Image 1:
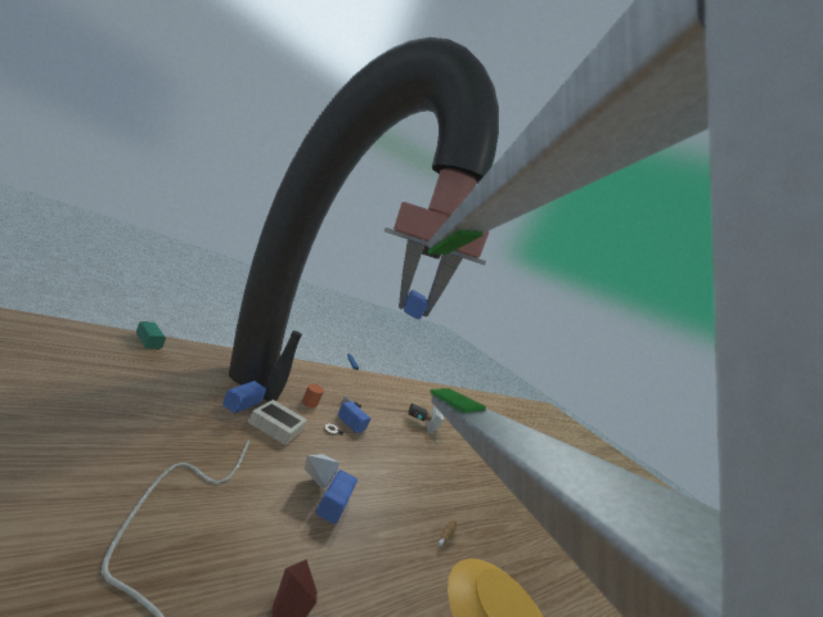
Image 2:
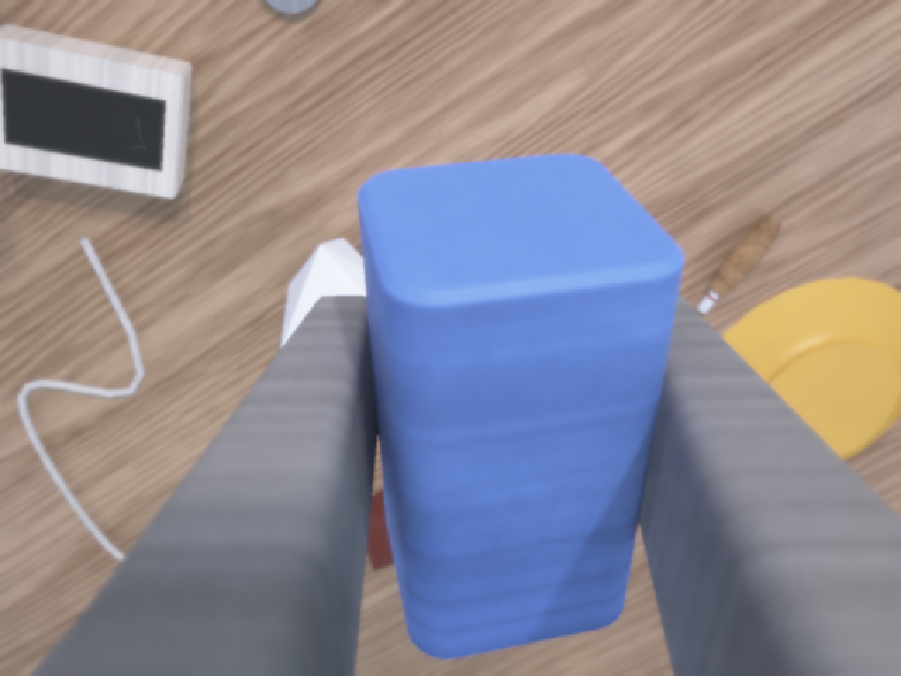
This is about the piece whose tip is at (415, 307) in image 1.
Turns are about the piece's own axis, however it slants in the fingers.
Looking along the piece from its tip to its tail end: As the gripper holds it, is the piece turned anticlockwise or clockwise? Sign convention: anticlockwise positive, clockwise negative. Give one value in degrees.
-12

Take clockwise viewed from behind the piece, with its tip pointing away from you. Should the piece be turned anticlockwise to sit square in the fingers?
no

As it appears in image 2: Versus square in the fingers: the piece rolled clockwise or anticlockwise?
anticlockwise
